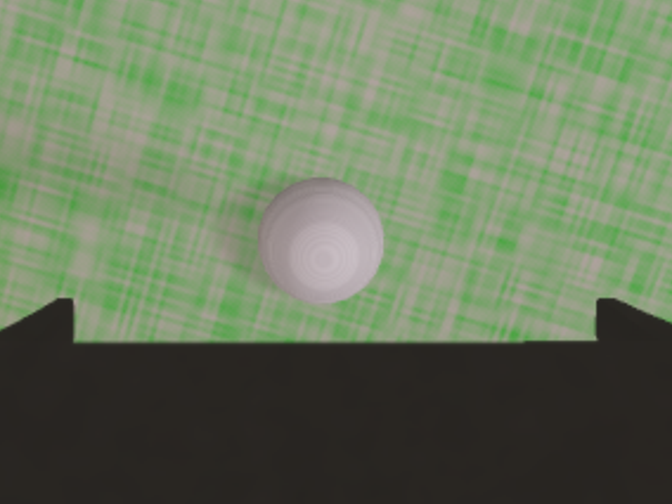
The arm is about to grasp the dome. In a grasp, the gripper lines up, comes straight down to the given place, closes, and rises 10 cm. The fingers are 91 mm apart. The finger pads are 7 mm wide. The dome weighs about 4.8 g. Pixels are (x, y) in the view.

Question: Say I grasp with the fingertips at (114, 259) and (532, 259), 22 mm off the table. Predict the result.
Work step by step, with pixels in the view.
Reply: Way in: clear.
Between the pads: nothing. They close 6 mm short of it.
Answer: The fingers miss it, and close on air.
